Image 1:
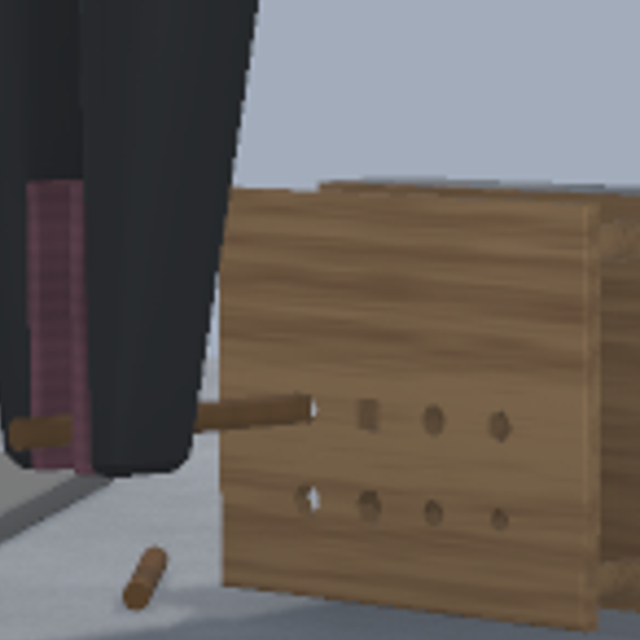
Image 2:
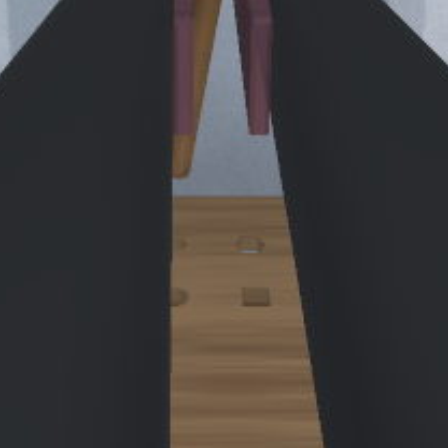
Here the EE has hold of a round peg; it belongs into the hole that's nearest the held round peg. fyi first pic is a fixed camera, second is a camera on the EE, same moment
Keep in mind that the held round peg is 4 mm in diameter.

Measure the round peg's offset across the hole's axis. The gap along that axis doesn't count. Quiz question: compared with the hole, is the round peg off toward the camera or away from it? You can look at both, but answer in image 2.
Toward it
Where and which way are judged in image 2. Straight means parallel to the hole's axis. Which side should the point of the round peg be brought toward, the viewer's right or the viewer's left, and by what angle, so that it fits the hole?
The viewer's right, 9°
